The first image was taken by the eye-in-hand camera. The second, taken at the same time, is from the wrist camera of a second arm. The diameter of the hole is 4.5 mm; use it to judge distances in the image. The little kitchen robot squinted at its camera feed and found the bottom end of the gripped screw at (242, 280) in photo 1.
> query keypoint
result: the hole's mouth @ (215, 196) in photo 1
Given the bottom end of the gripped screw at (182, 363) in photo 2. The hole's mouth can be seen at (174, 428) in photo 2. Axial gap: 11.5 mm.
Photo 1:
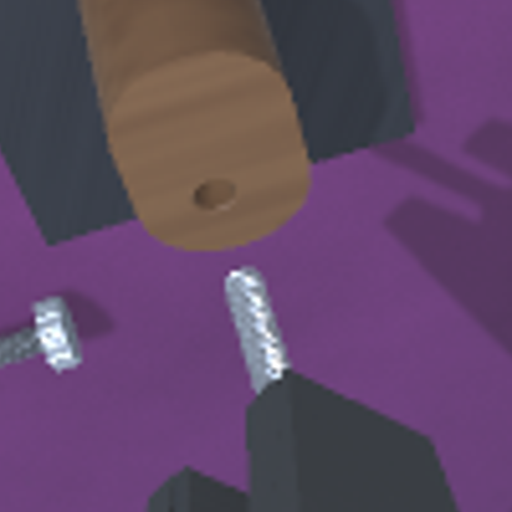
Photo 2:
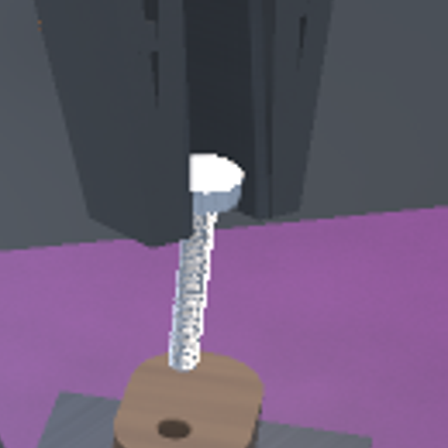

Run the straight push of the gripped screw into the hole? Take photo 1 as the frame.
Yes. It's lined up and straight, so push it straight in.
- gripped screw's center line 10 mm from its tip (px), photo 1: (266, 359)
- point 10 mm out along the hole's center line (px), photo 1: (235, 267)
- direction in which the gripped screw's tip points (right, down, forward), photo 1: [-0.28, -0.81, 0.51]
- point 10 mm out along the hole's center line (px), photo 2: (179, 370)
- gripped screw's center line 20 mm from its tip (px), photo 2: (196, 241)
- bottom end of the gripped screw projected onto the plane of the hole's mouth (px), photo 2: (176, 430)
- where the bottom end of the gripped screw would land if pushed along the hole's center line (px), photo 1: (219, 197)
